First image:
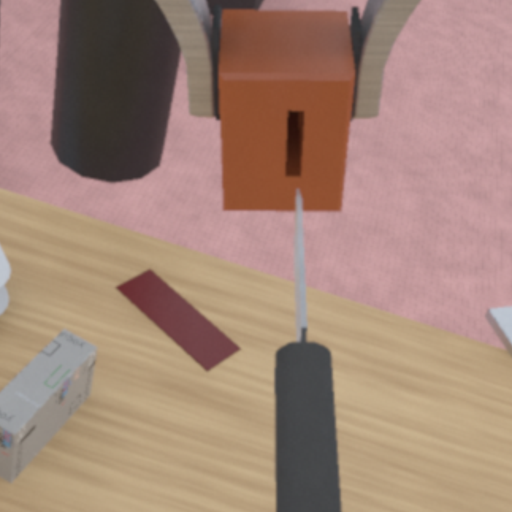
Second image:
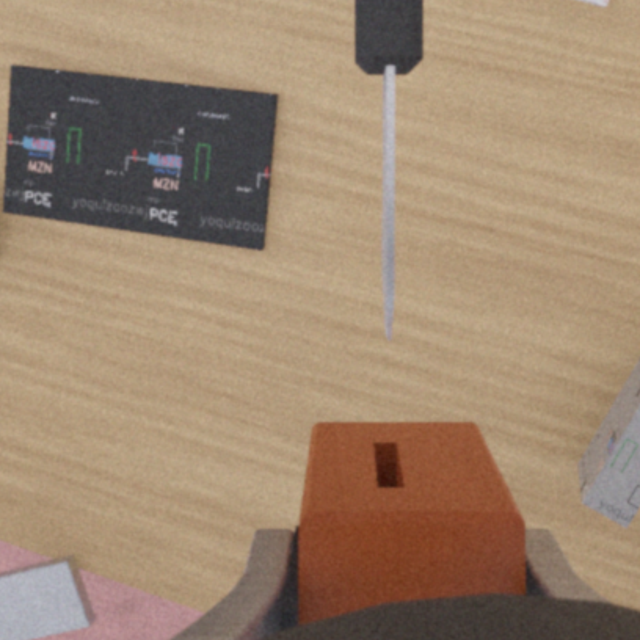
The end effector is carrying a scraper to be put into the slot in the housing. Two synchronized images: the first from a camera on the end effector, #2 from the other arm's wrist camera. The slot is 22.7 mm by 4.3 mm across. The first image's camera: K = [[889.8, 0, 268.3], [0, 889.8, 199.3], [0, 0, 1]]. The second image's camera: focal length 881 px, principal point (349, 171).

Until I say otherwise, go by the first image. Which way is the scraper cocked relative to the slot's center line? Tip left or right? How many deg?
0 deg
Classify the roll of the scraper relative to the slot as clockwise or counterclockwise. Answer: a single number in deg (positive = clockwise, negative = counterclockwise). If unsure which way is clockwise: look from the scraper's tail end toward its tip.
0
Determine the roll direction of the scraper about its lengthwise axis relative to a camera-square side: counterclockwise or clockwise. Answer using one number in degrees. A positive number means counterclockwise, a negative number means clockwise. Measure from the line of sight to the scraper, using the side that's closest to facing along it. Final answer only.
-4
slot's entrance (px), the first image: (294, 144)
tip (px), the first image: (296, 205)
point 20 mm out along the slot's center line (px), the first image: (296, 198)
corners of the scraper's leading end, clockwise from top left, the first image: (296, 188), (298, 188), (297, 221), (294, 221)
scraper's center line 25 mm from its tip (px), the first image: (299, 283)
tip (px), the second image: (387, 333)
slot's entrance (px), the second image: (387, 463)
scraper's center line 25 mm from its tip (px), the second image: (388, 187)
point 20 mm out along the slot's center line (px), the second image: (387, 347)
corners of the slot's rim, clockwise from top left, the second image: (373, 442), (396, 442), (404, 487), (377, 487)
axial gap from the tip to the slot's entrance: 22.4 mm
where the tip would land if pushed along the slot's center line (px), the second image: (387, 463)
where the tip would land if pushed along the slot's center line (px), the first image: (294, 144)
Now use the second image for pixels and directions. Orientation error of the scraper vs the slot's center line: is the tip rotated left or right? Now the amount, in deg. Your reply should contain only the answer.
0 deg
